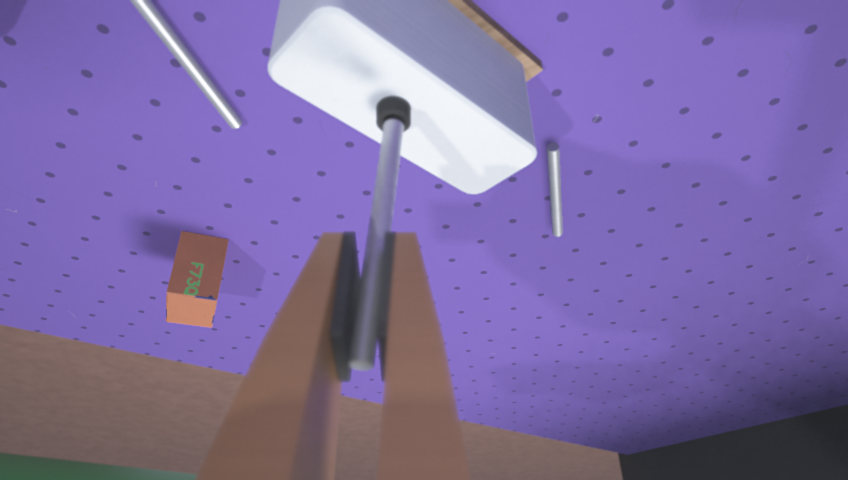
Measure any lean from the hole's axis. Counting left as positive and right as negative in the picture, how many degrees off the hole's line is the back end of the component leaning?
5°
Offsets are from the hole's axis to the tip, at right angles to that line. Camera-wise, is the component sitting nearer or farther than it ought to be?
nearer
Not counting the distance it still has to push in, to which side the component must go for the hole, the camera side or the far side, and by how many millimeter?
To the far side, 6 mm.
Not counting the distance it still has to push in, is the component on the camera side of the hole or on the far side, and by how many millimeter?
On the camera side, 6 mm.
